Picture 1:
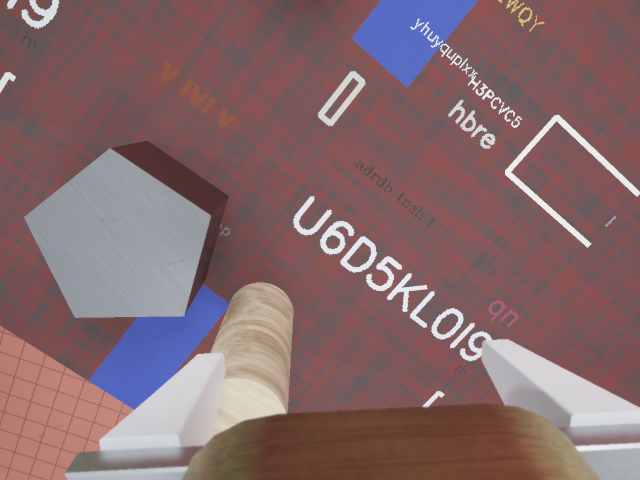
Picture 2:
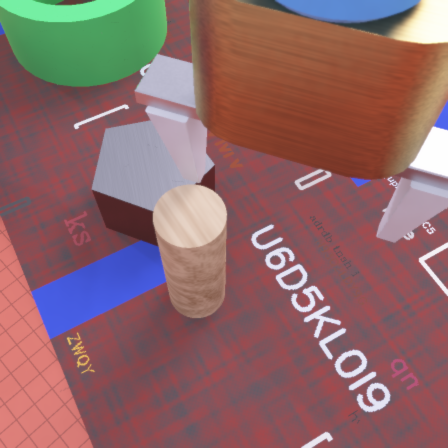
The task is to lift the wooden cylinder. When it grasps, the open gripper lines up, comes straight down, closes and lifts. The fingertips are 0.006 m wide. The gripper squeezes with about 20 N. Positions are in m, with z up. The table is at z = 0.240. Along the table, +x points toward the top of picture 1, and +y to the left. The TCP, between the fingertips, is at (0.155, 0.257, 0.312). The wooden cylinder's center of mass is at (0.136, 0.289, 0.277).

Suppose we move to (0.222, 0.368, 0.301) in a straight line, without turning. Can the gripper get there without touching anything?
Yes.
